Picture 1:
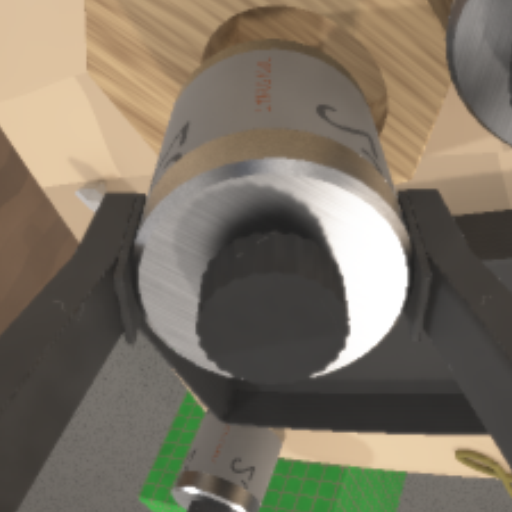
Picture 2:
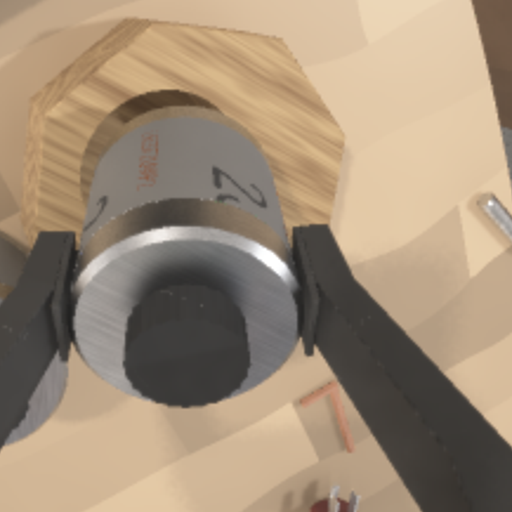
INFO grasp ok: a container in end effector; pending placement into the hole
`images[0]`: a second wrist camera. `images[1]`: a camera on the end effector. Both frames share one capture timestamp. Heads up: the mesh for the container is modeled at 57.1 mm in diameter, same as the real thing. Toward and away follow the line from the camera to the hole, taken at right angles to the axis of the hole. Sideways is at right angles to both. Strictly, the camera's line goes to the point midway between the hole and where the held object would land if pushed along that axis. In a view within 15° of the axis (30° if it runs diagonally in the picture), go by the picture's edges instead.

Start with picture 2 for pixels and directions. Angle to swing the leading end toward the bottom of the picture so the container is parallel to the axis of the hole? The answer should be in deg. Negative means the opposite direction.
+13
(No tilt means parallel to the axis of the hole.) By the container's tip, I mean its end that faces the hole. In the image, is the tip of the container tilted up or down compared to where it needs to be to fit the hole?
up
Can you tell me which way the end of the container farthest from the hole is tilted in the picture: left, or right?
Left
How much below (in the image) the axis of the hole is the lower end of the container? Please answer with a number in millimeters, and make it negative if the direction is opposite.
-1.5
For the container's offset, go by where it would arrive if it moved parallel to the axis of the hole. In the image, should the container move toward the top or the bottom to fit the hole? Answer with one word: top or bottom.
bottom
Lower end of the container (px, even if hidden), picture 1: [270, 131]
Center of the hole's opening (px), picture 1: [291, 93]
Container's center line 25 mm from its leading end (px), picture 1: [271, 175]
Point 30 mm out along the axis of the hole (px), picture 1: [258, 154]
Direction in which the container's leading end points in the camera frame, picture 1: [0.00, -0.57, 0.82]
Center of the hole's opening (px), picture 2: [164, 174]
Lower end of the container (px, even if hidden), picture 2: [182, 184]
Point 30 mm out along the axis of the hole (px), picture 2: [194, 200]
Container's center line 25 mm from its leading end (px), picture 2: [183, 227]
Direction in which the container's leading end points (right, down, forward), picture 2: [0.00, -0.45, 0.89]
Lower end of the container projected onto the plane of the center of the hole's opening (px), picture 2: [165, 170]
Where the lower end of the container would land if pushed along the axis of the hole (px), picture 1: [289, 96]
